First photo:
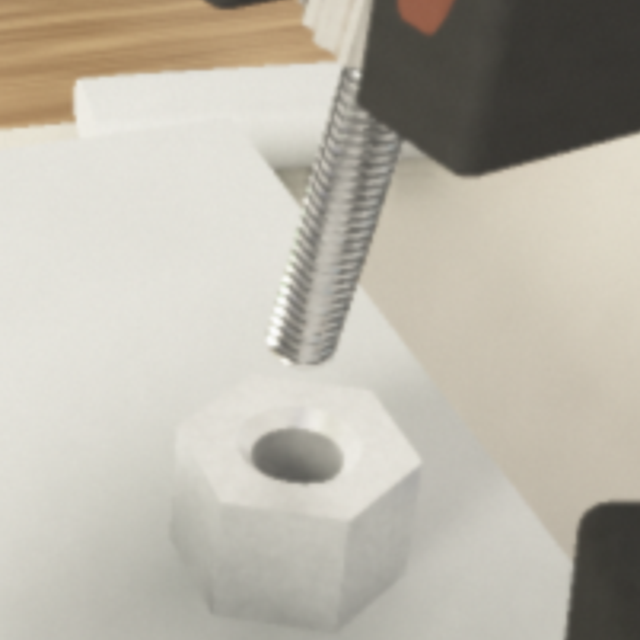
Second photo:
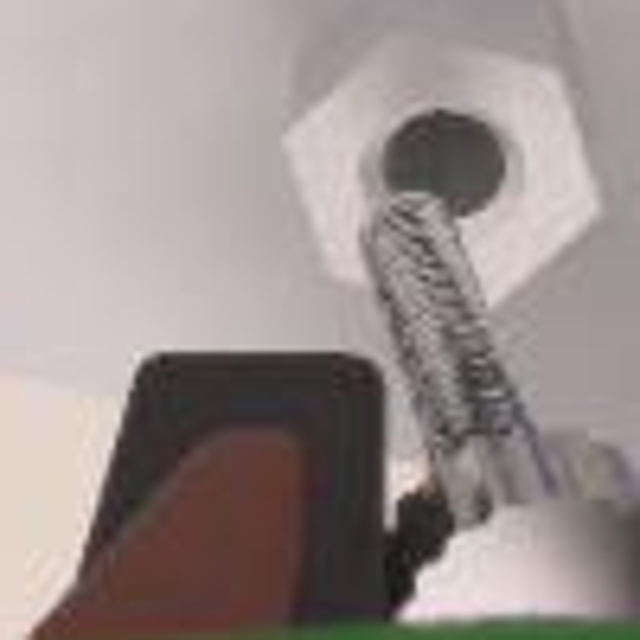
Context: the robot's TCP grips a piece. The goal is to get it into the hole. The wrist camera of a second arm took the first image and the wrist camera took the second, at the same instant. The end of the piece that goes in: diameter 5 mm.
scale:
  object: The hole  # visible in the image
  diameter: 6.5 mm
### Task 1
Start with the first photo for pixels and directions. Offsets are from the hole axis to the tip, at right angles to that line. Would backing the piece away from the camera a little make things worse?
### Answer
Yes
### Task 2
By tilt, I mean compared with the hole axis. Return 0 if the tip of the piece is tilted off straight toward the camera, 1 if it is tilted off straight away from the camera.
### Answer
1
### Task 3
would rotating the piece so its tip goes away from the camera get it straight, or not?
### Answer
no
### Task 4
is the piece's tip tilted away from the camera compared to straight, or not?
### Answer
yes
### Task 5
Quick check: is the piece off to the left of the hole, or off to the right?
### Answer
It's off to the left.
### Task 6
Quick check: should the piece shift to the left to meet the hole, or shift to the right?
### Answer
It should shift to the right.
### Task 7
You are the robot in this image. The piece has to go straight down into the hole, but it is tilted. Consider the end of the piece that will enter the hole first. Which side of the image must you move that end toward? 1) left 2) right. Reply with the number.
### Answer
2
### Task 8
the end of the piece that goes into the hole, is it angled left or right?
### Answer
left
